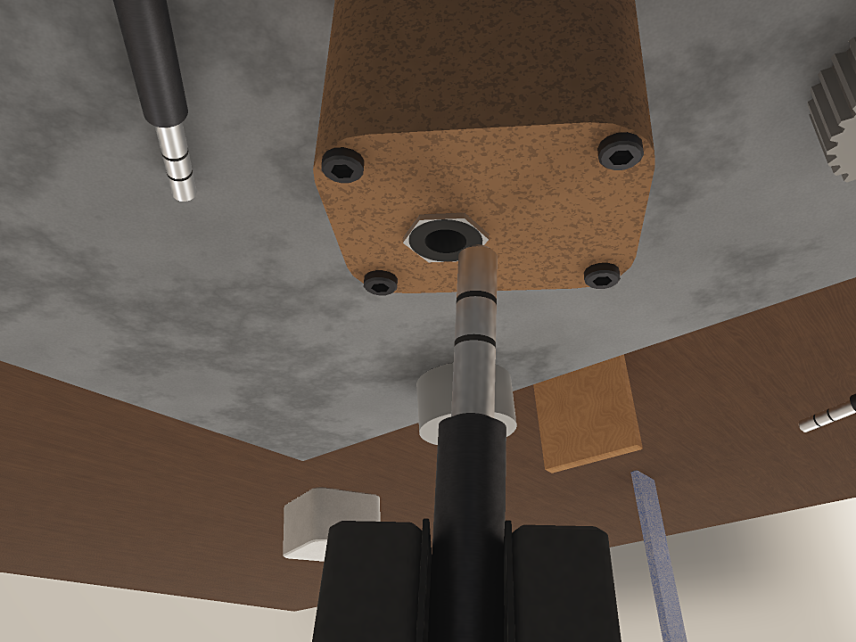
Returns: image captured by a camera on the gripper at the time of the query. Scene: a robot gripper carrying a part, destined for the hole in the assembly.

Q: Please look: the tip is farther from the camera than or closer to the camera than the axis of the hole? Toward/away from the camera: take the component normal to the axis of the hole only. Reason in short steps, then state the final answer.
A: Tip at (478, 251), hole at (445, 241)
Gap along the axis ≈ 4.2 mm
Pushed straight in, it lands at (478, 230)
Its miss has a component of 11.0 px closer to the camera
Scale that way ≈ 3.43 px/mm
Offset = 11.0 / 3.43 = 3.2 mm
Final answer: closer
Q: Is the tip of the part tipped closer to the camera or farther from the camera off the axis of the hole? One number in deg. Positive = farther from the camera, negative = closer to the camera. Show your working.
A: If it were straight, the part would be seen about 56° from end-on
It's seen about 58° from end-on
Its tail end leans 58 - 56 = 2° farther from the camera, so its tip points closer to the camera
Final answer: -2
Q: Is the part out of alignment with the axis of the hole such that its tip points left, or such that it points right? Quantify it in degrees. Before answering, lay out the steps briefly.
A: Tip at (478, 251)
50 mm back along its center line: (467, 567)
If it were straight, that would be at (476, 565)
The difference has a component of 8.4 px left
At about 7.47 px/mm, that's 8.4 / 7.47 = 1.1 mm
Its tail end leans asin(1.1 / 50) = 1° that way, so its tip points right
Final answer: right, 1 deg
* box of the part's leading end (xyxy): [464, 244, 491, 258]
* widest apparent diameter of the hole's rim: 42 px
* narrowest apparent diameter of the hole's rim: 24 px
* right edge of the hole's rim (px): (466, 241)
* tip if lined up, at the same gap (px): (445, 262)
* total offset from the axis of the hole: 6.3 mm
